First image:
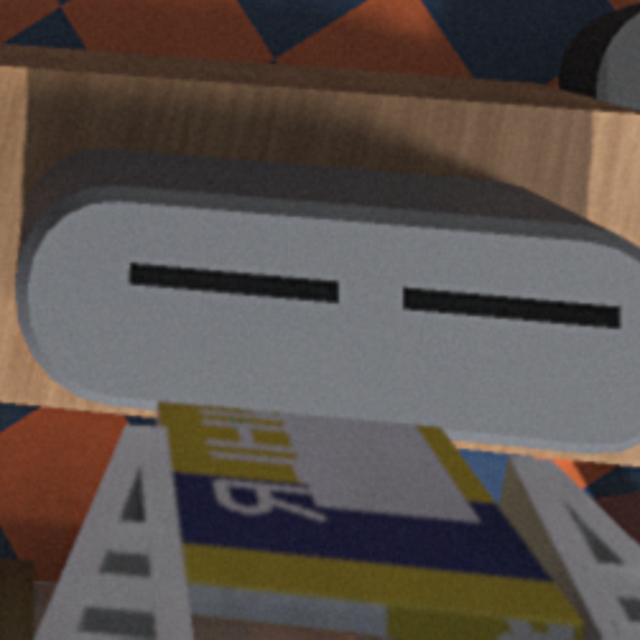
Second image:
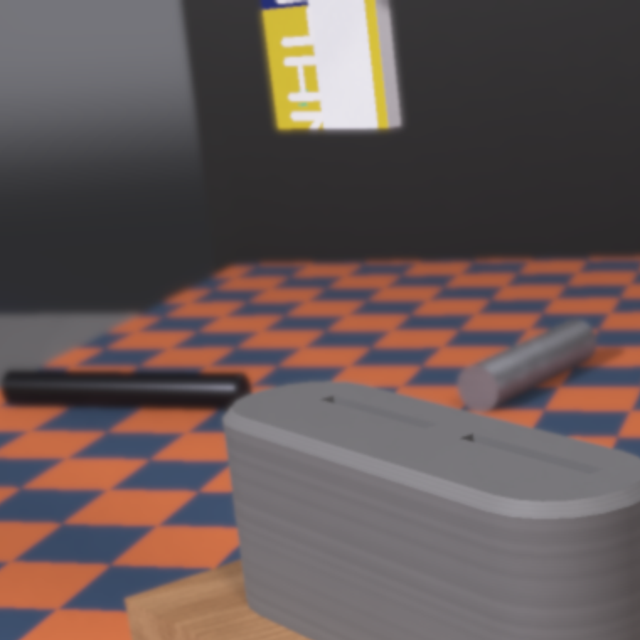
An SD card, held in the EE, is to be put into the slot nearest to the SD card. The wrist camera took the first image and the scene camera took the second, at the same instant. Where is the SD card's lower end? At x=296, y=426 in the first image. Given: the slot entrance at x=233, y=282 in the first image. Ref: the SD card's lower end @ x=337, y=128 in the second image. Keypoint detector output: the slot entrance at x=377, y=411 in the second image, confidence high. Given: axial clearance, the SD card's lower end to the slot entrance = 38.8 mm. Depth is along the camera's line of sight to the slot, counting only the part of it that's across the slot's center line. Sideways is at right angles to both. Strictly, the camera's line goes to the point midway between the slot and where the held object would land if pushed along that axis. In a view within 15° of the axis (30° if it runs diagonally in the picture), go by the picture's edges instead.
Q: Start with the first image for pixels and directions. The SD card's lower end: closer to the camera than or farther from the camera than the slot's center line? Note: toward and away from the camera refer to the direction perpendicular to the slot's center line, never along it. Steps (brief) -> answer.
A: The first image: leading end at x=296, y=426, slot at x=233, y=282
The second image: leading end at x=337, y=128, slot at x=377, y=411
Let g be the gap along the axis, d the offset away from the first image's camera, and s the offset to the right in the first image
s ≈ -1.2 mm
In the first image it looks 12.1 mm out along the axis: 0.27 g + 0.96 d + 0.01 s = 12.1
In the second image it looks 37.1 mm out along the axis: 0.96 g - 0.25 d - 0.1 s = 37.1
Solving: g = 39.0 mm, d = 1.7 mm
So: farther
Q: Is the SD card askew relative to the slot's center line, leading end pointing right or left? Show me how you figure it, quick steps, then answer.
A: Leading end at x=296, y=426
30 mm back along its center line: x=372, y=603
If it were straight, that would be at x=390, y=604
The difference has a component of 15.5 px left
At about 15.83 px/mm, that's 15.5 / 15.83 = 1.0 mm
Its tail end leans asin(1.0 / 30) = 2° that way, so its leading end points right
So: right
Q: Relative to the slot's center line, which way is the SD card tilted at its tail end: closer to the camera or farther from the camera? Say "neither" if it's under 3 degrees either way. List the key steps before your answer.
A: If it were straight, the SD card would be seen about 21° from end-on
It's seen about 20° from end-on
Its tail end leans 21 - 20 = 1° closer to the camera, so its leading end points farther from the camera
So: neither
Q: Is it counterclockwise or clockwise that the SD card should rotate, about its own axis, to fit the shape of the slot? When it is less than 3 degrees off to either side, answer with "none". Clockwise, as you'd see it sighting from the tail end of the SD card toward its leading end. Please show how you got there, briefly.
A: Across its leading end, its midline runs from x=157, y=413 to x=440, y=439
Matched to the slot, that would run from x=157, y=410 to x=440, y=442
So it's rolled about 1° counterclockwise
So: none
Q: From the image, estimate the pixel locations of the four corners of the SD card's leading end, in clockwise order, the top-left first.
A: x=157, y=400, x=440, y=426, x=441, y=452, x=156, y=426
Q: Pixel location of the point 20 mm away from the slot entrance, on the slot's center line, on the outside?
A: x=262, y=334
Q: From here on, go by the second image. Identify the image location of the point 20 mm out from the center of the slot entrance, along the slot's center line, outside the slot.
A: x=364, y=270
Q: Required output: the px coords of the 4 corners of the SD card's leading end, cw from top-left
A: x=278, y=130, x=290, y=128, x=401, y=127, x=388, y=129
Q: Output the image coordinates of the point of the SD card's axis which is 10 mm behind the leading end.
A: x=327, y=47
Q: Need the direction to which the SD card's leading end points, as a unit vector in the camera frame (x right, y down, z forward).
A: [0.08, 0.93, 0.37]
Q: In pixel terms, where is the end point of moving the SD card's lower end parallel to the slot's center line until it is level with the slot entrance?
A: x=364, y=414
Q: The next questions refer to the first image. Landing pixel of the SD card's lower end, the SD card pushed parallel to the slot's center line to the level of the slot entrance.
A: x=231, y=302
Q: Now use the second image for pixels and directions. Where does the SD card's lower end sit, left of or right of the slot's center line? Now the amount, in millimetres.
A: left, 1.8 mm
